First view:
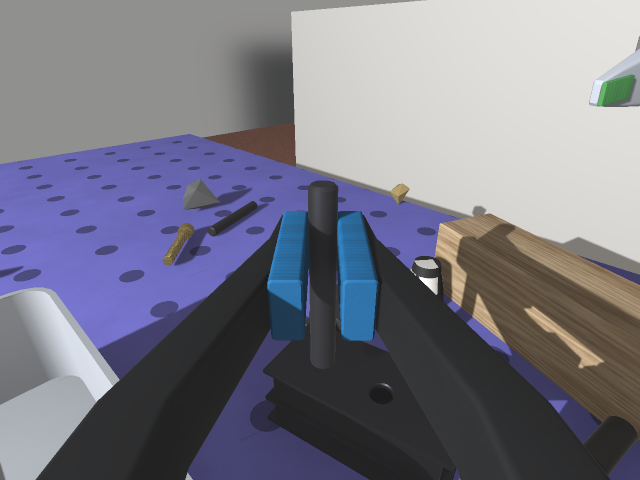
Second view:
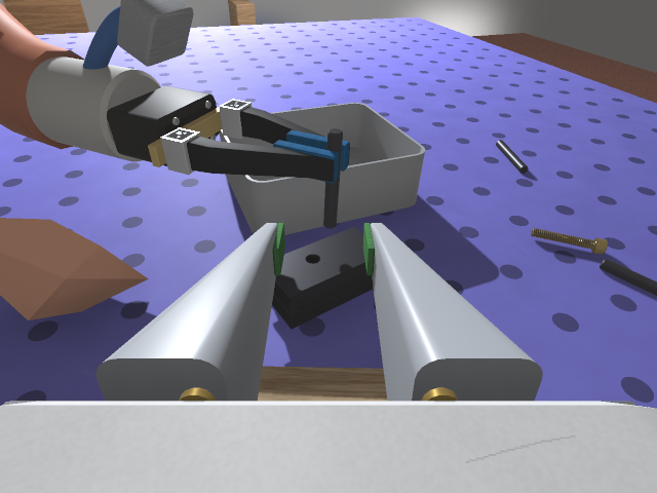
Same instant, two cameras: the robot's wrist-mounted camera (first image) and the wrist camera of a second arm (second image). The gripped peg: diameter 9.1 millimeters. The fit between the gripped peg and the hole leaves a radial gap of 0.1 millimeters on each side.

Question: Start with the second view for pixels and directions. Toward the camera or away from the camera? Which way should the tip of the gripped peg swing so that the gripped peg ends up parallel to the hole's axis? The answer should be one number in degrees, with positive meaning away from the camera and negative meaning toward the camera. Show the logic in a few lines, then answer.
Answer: Tip at (329, 225)
50 mm back along its center line: (333, 160)
If it were straight, that would be at (331, 159)
The difference has a component of 0.4 px toward the camera
At about 0.74 px/mm, that's 0.4 / 0.74 = 0.5 mm
Its top leans asin(0.5 / 50) = 1° that way, so its tip points away from the camera
Final answer: -1

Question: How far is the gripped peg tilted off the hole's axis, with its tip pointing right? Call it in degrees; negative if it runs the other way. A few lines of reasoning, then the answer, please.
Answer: Tip at (329, 225)
50 mm back along its center line: (333, 160)
If it were straight, that would be at (331, 159)
The difference has a component of 1.8 px right
At about 1.62 px/mm, that's 1.8 / 1.62 = 1.1 mm
Its top leans asin(1.1 / 50) = 1° that way, so its tip points left
Final answer: -1

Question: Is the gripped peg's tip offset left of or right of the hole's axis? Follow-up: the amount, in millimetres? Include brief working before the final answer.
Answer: Tip at (329, 225), hole at (313, 258)
Gap along the axis ≈ 13.9 mm
Pushed straight in, it lands at (329, 241)
Its miss has a component of 16.0 px right
Scale that way ≈ 1.44 px/mm
Offset = 16.0 / 1.44 = 11.1 mm
Final answer: Right, 11.1 mm

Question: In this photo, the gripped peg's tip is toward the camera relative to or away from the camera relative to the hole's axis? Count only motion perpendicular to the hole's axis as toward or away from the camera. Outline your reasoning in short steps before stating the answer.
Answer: The second view: tip at (329, 225), hole at (313, 258)
The first view: tip at (322, 361), hole at (381, 393)
Let g be the gap along the axis, d the offset away from the second view's camera, and s the offset to the right in the second view
s ≈ 11.1 mm
In the second view it looks 23.0 mm out along the axis: 0.77 g + 0.64 d - 0.02 s = 23.0
In the first view it looks 7.4 mm out along the axis: 0.66 g - 0.44 d + 0.61 s = 7.4
Solving: g = 14.0 mm, d = 19.5 mm
Final answer: Away
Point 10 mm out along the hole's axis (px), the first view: (383, 374)
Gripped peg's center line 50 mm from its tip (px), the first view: (322, 241)
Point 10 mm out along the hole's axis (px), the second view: (313, 247)
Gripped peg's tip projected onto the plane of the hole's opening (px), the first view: (322, 388)

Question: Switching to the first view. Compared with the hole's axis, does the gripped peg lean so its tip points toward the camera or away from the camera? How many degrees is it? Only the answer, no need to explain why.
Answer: Toward, 1 deg
